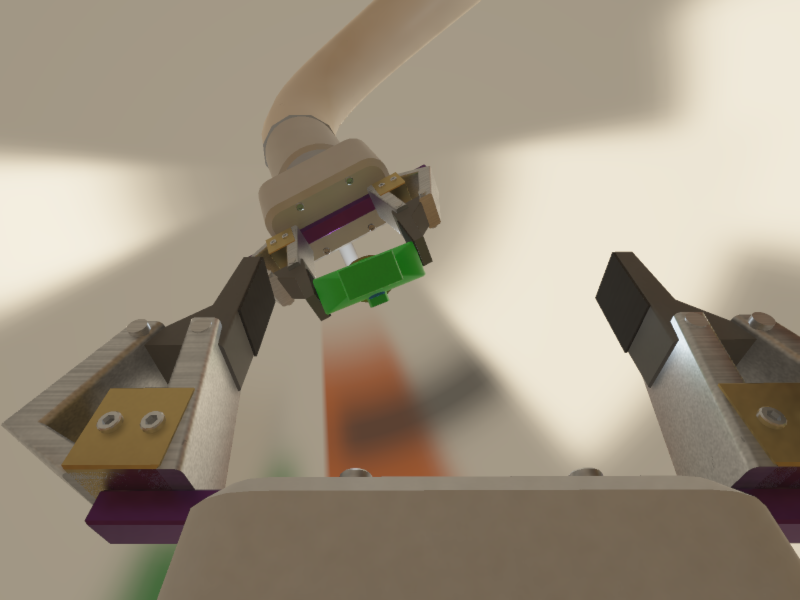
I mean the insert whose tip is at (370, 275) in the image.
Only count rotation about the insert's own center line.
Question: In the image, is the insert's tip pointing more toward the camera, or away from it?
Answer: toward
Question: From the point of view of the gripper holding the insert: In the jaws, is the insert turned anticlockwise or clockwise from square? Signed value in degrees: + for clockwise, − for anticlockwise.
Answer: -7
